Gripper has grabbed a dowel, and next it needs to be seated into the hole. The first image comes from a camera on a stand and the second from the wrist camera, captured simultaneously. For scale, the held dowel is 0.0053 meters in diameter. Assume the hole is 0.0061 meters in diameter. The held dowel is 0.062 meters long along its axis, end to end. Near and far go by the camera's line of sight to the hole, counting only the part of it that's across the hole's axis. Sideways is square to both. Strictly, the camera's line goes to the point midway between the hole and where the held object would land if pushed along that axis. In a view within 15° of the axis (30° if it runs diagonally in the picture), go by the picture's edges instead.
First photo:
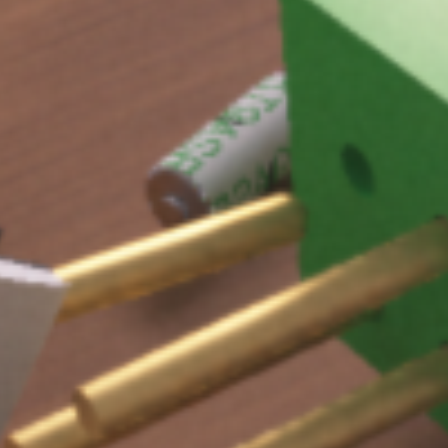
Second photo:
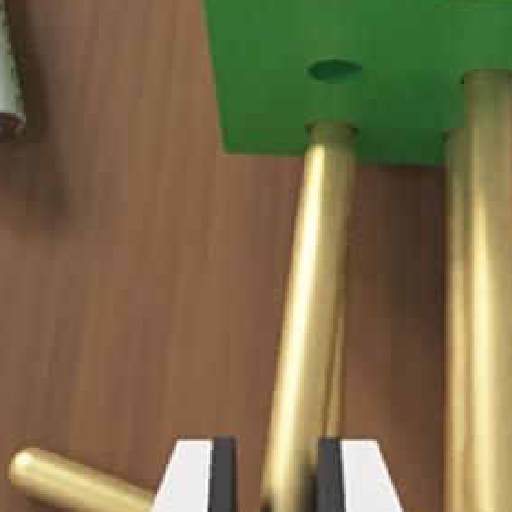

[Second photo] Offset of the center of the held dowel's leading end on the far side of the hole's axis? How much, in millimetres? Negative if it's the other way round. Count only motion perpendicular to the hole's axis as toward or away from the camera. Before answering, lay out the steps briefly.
The second photo: leading end at (332, 140), hole at (337, 72)
The first photo: leading end at (305, 212), hole at (358, 170)
Let g be the gap along the axis, d the offset away from the second photo's camera, and s the offset to the right in the second photo
s ≈ -0.1 mm
In the second photo it looks 7.2 mm out along the axis: 0.91 g + 0.42 d = 7.2
In the first photo it looks 1.7 mm across the axis (down is positive): 0.77 d + 0.63 s = 1.7
Solving: g = 6.9 mm, d = 2.3 mm
Answer: 2.3
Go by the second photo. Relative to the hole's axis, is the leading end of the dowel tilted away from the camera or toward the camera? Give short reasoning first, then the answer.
If it were straight, the dowel would be seen about 68° from end-on
It's seen about 64° from end-on
Its back end leans 68 - 64 = 4° toward the camera, so its leading end points away from the camera
Answer: away
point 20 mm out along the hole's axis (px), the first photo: (198, 243)
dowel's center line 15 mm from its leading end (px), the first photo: (179, 255)
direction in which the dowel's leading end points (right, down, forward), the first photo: [0.86, -0.21, 0.47]
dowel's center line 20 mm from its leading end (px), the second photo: (310, 326)
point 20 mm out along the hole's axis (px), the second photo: (328, 257)
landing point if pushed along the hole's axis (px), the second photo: (335, 81)
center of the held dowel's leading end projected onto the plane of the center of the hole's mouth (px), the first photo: (358, 188)
